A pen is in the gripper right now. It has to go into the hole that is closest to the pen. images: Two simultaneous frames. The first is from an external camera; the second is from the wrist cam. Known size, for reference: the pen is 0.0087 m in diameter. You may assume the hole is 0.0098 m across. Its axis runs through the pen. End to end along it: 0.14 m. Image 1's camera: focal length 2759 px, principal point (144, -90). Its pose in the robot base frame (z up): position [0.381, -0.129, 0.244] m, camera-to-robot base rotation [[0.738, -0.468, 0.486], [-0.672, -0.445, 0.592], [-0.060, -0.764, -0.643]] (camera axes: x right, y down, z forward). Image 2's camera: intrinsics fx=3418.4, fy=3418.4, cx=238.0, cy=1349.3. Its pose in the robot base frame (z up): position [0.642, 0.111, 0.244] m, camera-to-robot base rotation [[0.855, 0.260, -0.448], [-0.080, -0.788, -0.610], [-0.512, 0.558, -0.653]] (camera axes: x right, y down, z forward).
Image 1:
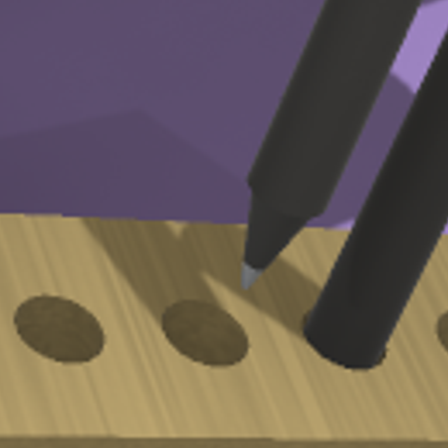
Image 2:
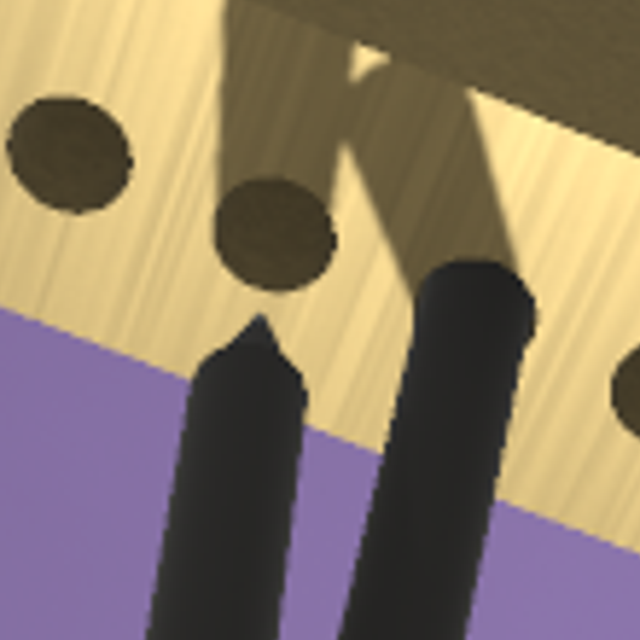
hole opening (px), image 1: (205, 333)
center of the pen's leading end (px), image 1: (244, 286)
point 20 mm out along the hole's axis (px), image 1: (269, 192)
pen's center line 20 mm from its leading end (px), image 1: (315, 129)
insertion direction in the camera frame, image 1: [-0.31, 0.79, 0.53]
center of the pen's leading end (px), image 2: (260, 317)
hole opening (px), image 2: (273, 235)
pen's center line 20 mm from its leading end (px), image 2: (240, 452)
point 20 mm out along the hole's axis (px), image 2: (229, 380)
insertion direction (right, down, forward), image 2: [0.17, -0.74, 0.65]
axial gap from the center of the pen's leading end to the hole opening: 8.5 mm
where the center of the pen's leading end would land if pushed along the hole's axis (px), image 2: (278, 257)
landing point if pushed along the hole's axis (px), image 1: (217, 344)
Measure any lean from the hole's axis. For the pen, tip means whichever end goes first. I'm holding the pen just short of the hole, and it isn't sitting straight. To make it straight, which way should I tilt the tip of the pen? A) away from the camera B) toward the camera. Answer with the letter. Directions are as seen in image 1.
A
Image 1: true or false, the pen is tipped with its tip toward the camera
true
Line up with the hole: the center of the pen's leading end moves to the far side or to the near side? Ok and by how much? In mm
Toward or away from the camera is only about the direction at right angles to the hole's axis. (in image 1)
far side, 0.8 mm
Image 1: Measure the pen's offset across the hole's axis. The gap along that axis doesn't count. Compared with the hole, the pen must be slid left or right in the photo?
Left
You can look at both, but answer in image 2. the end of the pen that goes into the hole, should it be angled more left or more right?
right
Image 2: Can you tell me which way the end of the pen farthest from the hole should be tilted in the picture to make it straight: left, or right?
Left
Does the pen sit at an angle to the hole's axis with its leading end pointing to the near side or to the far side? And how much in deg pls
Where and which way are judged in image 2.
far side, 6°
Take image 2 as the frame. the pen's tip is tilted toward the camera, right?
no
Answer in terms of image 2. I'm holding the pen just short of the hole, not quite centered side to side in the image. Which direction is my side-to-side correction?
Leftward.
